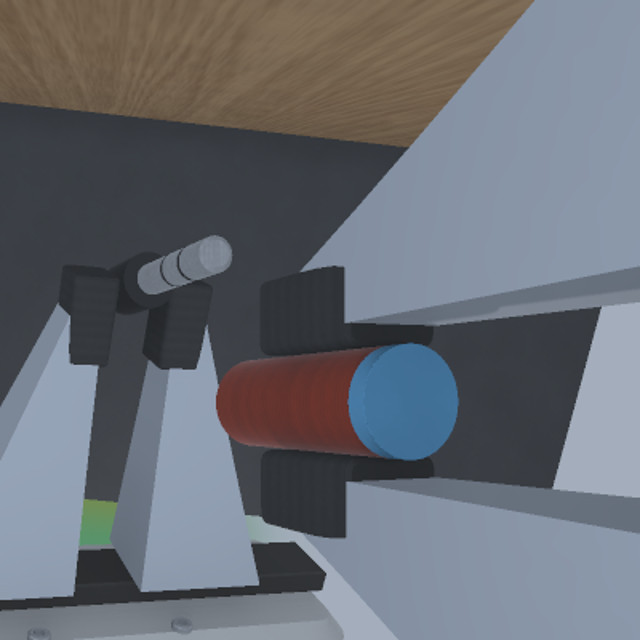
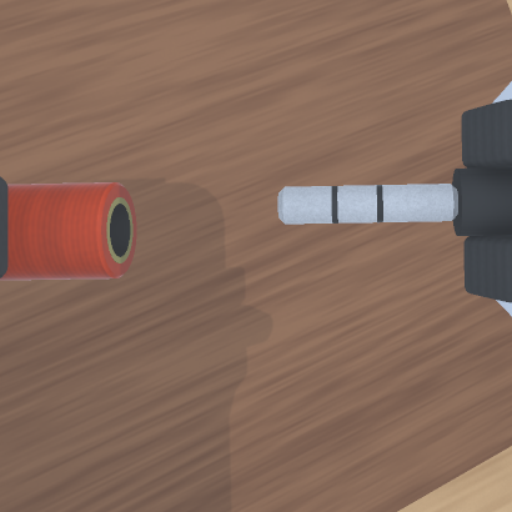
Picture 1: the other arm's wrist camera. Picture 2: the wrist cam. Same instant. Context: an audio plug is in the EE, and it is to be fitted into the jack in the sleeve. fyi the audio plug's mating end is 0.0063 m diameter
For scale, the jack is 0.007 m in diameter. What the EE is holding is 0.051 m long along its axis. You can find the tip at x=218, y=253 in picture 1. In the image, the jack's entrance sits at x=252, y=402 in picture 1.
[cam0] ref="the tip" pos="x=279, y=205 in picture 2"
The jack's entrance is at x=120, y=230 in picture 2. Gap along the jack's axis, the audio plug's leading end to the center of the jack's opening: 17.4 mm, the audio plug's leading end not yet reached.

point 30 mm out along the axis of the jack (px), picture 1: x=169, y=403
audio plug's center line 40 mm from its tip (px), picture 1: x=132, y=286
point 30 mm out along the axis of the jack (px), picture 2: x=351, y=226
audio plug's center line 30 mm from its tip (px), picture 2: x=456, y=202
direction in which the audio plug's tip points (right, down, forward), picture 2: [-1.00, 0.02, 0.02]
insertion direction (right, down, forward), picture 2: [-1.00, 0.02, 0.02]
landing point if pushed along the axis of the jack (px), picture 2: x=178, y=207
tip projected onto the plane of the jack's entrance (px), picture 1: x=273, y=231
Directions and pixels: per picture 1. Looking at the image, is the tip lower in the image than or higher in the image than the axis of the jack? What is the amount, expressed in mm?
higher, 24.0 mm
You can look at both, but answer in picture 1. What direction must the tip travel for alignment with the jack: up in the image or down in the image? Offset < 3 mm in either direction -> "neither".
down
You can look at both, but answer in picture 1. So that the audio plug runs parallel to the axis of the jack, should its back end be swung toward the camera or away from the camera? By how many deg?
0°
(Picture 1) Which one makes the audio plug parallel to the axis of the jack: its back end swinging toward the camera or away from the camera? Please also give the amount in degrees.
0°
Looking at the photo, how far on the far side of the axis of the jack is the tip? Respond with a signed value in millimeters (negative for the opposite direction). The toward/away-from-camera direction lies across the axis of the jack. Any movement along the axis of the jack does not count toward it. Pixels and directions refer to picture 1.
+8.7
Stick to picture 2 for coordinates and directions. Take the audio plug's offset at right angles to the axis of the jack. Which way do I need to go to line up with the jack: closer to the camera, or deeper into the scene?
Closer to the camera.
